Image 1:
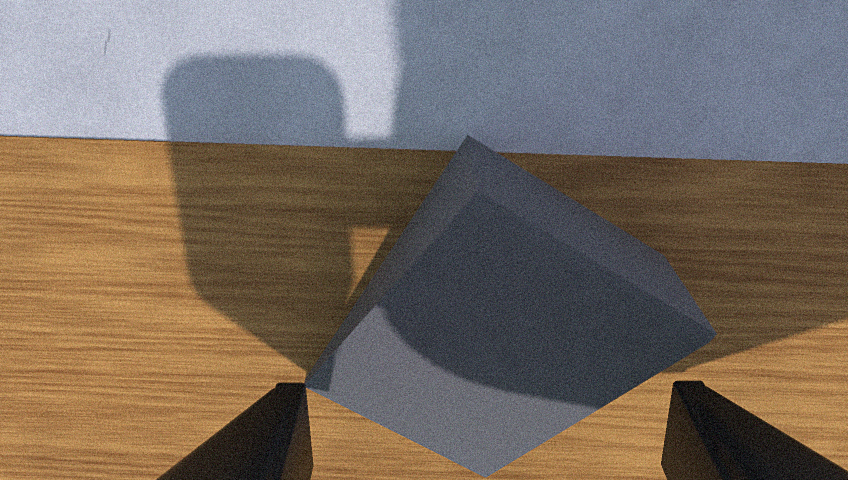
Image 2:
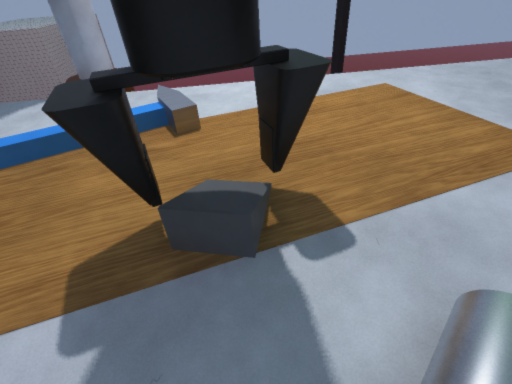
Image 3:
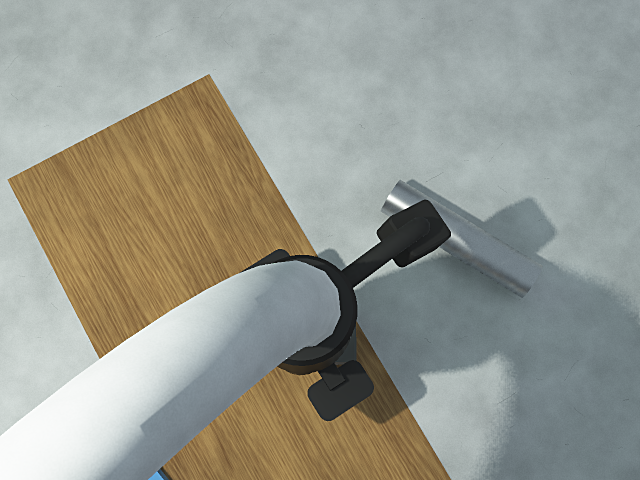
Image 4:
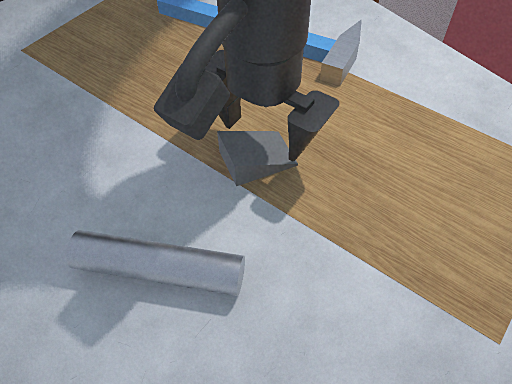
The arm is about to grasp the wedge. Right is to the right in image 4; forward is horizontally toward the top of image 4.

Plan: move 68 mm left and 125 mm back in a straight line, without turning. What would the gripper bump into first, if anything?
The wedge
